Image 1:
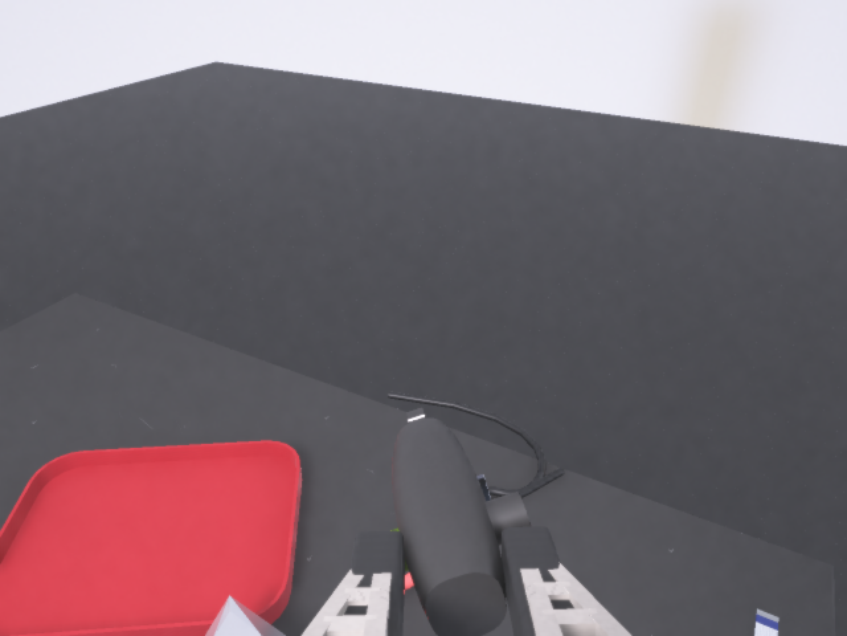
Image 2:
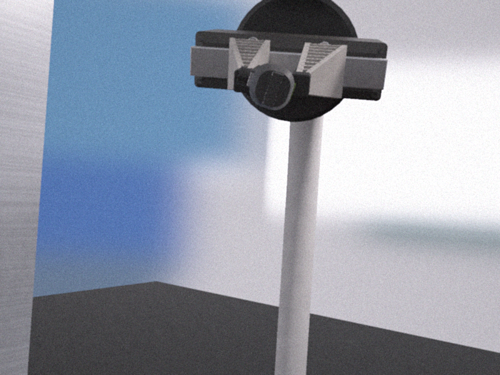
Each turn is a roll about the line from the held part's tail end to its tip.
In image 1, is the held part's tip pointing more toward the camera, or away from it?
Away

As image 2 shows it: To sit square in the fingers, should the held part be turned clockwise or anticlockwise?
Anticlockwise

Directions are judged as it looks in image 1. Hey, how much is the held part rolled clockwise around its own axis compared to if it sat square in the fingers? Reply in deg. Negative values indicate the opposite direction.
-14

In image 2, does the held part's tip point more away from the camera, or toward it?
Toward

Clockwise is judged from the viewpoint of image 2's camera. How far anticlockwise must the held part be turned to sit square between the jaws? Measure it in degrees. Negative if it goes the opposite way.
14
